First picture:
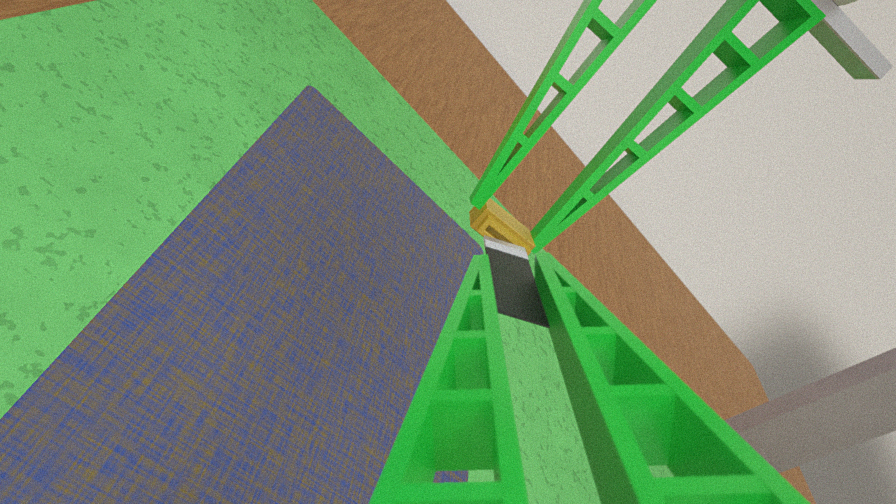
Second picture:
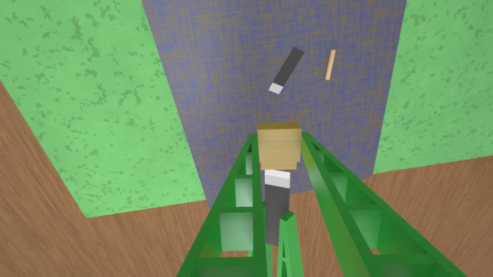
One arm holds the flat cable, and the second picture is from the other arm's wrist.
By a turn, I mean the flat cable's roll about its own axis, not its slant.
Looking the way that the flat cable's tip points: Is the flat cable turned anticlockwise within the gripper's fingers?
no
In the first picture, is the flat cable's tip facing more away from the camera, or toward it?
away
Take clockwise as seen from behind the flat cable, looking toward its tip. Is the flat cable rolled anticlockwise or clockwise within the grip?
clockwise
